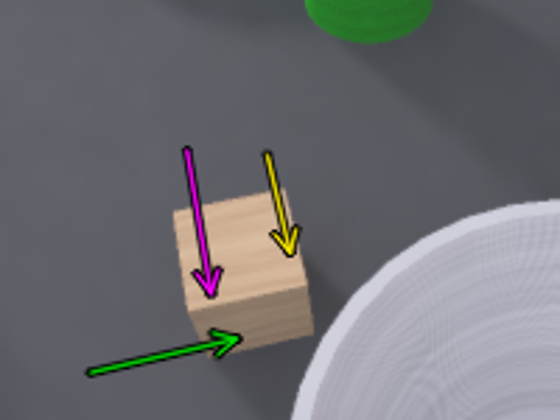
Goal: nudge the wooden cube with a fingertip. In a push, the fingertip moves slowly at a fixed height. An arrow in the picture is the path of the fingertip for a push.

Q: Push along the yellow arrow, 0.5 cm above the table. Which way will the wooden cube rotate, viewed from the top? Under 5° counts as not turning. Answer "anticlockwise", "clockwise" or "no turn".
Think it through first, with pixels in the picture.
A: The push goes from (267, 154) to (290, 252).
In the picture, it goes mostly down.
The center of mass is at (245, 274). Projected to the push's height, it's at (250, 291).
The push's line passes right of the center of mass.
Pushing down, right of the center of mass, turns it clockwise.
Answer: clockwise
